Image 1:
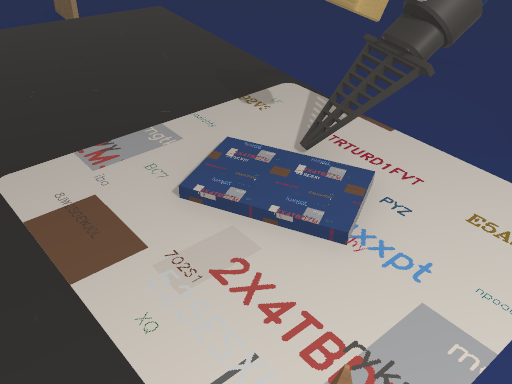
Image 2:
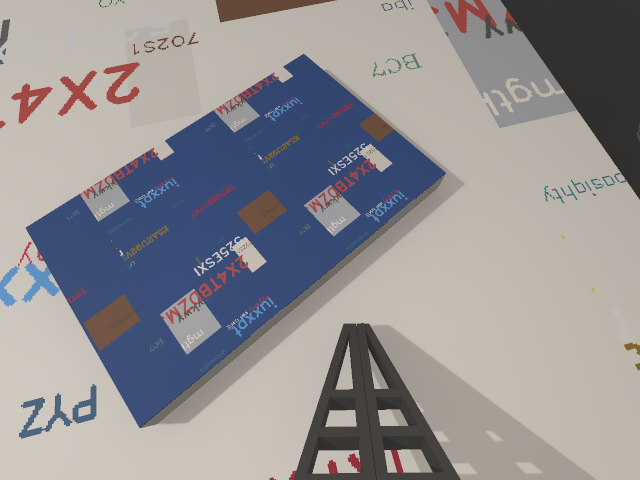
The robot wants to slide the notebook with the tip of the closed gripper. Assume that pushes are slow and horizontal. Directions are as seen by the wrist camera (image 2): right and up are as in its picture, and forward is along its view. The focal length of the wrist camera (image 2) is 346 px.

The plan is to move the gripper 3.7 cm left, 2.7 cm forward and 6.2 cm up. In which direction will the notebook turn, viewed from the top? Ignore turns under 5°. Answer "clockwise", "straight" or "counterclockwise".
counterclockwise

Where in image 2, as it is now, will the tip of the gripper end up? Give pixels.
(262, 167)

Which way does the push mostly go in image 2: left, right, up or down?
up

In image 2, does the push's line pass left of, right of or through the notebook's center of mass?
Right of it
